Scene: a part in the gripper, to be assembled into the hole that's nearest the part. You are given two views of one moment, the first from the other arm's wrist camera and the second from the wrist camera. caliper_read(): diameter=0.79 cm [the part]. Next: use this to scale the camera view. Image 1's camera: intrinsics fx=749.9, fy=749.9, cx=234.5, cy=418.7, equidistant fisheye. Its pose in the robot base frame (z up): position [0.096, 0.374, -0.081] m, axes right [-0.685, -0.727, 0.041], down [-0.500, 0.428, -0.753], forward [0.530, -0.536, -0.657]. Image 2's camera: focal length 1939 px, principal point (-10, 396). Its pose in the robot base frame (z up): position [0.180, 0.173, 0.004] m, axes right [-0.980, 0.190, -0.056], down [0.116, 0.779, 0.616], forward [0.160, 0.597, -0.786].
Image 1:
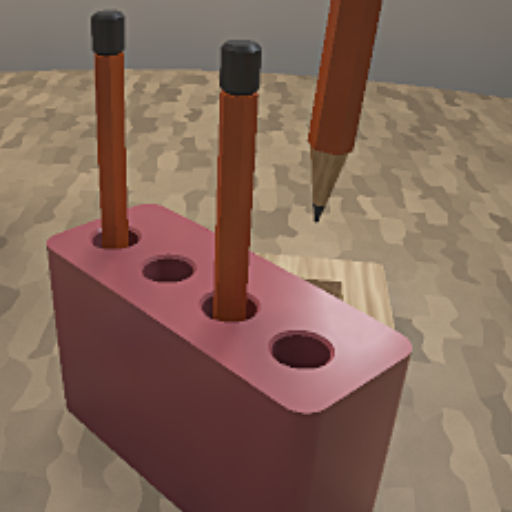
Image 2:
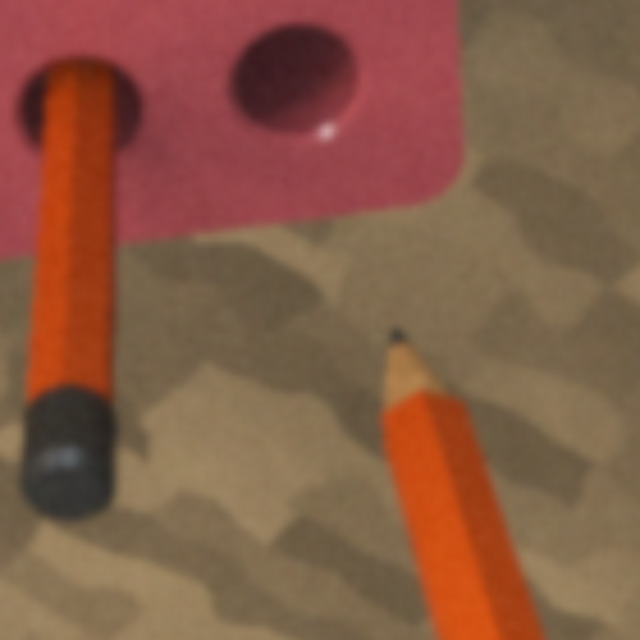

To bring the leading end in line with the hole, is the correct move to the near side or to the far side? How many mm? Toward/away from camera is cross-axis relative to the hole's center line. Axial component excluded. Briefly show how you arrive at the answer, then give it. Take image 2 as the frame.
Image 2: leading end at (395, 331), hole at (296, 84)
Image 1: leading end at (316, 221), hole at (301, 348)
Let g be the gap along the axis, d the offset away from image 2's camera, and s the offset to the right in image 2
s ≈ 5.4 mm
In image 2 it looks 23.2 mm out along the axis: 0.49 g + 0.87 d - 0.02 s = 23.2
In image 1 it looks 22.7 mm out along the axis: 0.82 g - 0.47 d - 0.34 s = 22.7
Solving: g = 34.2 mm, d = 7.5 mm
Answer: 7.5 mm to the near side
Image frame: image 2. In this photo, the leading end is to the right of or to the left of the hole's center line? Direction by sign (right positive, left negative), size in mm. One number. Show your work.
Leading end at (395, 331), hole at (296, 84)
Gap along the axis ≈ 34.3 mm
Pushed straight in, it lands at (359, 136)
Its miss has a component of 53.2 px right
Scale that way ≈ 9.87 px/mm
Offset = 53.2 / 9.87 = 5.4 mm
Answer: 5.4
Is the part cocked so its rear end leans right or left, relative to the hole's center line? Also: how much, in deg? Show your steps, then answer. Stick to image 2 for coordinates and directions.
Leading end at (395, 331)
30 mm back along its center line: (460, 545)
If it were straight, that would be at (436, 557)
The difference has a component of 25.6 px right
At about 13.15 px/mm, that's 25.6 / 13.15 = 1.9 mm
Its rear end leans asin(1.9 / 30) = 4° that way, so its leading end points left
Answer: 4° right
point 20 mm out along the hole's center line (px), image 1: (310, 266)
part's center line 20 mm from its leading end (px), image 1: (335, 116)
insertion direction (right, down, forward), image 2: [0.06, -0.62, 0.79]
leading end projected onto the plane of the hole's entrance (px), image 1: (298, 375)
